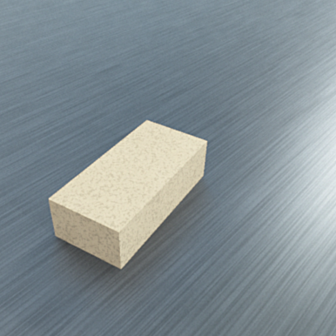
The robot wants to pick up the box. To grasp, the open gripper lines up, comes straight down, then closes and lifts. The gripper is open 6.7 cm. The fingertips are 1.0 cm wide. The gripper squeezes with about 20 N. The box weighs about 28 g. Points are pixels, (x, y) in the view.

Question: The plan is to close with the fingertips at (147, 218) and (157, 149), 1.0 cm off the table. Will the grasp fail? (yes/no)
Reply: yes
